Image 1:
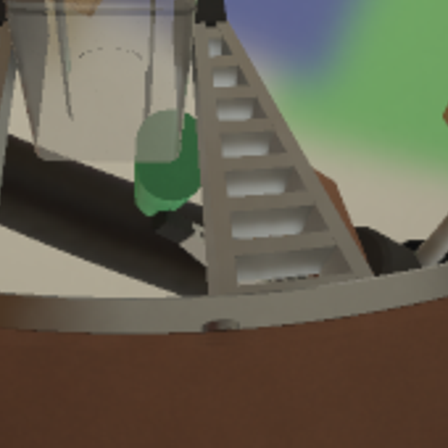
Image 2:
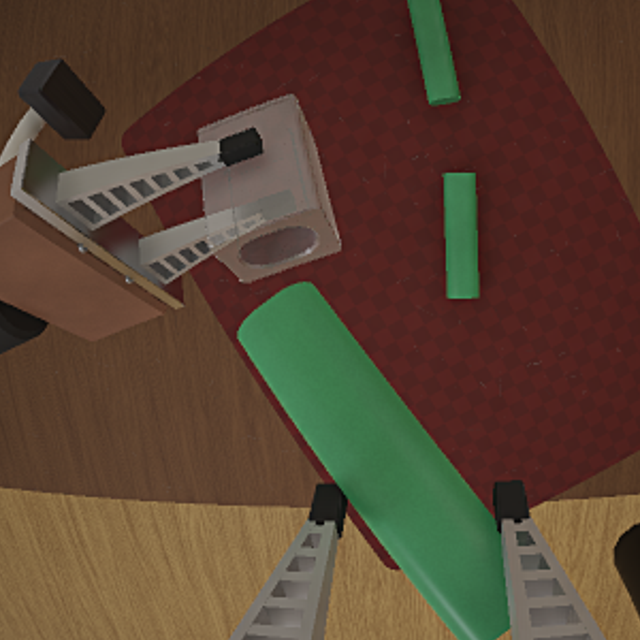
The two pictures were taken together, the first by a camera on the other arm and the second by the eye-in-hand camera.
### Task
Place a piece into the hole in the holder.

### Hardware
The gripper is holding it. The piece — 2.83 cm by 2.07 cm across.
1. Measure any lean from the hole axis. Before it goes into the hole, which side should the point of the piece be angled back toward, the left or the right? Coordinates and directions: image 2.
It should be angled back toward the right.
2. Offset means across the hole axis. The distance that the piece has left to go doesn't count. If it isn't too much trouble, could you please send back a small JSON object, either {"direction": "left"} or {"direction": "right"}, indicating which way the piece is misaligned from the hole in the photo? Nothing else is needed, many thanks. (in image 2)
{"direction": "left"}
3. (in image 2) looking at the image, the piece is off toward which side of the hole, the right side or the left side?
the left side
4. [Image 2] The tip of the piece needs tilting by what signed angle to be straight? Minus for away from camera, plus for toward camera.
+6°
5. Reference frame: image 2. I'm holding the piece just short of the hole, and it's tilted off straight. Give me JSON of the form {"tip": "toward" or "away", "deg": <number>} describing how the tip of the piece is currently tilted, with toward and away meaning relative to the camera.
{"tip": "away", "deg": 6}
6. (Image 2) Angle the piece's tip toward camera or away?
toward
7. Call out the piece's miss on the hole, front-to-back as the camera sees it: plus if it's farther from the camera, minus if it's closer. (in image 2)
-16.8 mm
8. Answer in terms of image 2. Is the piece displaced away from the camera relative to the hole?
No
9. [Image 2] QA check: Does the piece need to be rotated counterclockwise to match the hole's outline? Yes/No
Yes
